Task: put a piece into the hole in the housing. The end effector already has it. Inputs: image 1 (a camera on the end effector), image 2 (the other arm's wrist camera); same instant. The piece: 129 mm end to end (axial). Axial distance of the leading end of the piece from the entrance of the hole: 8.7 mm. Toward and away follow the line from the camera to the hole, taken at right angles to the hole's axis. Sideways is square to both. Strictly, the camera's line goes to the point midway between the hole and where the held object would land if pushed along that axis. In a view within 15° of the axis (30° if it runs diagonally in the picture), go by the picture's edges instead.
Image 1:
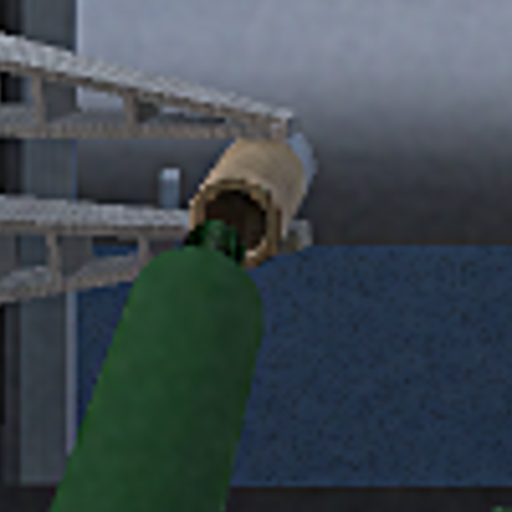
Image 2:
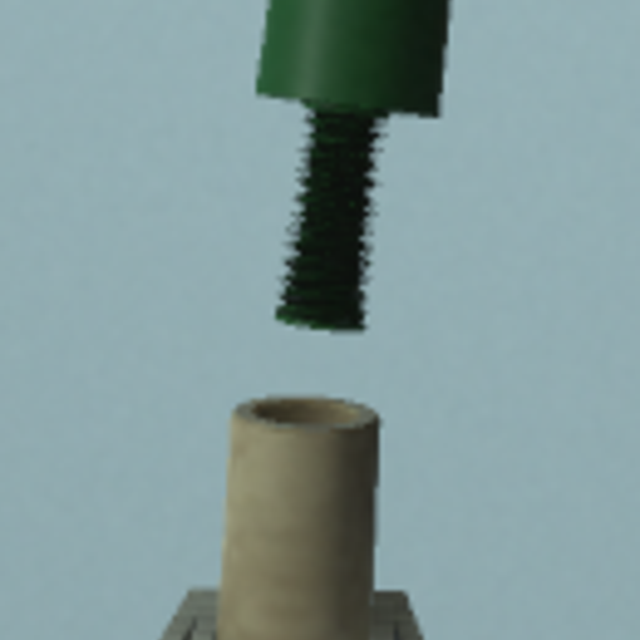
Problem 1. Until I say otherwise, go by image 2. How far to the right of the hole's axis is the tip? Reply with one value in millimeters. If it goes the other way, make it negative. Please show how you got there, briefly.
Tip at (319, 325), hole at (305, 412)
Gap along the axis ≈ 8.7 mm
Pushed straight in, it lands at (314, 416)
Its miss has a component of 9.3 px to the right
Scale that way ≈ 9.7 px/mm
Offset = 9.3 / 9.7 = 1.0 mm
=> 1.0
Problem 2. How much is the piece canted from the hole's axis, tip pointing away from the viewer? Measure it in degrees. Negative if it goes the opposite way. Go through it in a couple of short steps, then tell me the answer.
If it were straight, the piece would be seen about 80° from end-on
It's seen about 85° from end-on
Its back end leans 85 - 80 = 5° away from the viewer, so its tip points toward the viewer
=> -5
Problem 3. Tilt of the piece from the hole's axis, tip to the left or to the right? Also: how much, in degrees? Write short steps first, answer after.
Tip at (319, 325)
30 mm back along its center line: (356, 28)
If it were straight, that would be at (334, 26)
The difference has a component of 22.4 px to the right
At about 9.17 px/mm, that's 22.4 / 9.17 = 2.4 mm
Its back end leans asin(2.4 / 30) = 5° that way, so its tip points to the left
=> 5° left
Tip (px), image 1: (214, 248)
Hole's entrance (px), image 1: (235, 223)
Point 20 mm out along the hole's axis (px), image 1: (208, 268)
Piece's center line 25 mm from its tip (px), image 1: (192, 323)
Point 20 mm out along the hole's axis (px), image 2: (316, 207)
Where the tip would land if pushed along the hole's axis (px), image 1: (226, 229)
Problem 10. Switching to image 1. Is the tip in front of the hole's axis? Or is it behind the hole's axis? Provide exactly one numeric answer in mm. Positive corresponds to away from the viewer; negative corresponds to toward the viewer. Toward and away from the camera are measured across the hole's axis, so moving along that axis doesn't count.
1.8
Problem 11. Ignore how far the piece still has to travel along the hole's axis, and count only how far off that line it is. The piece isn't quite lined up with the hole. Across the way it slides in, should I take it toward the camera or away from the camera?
toward
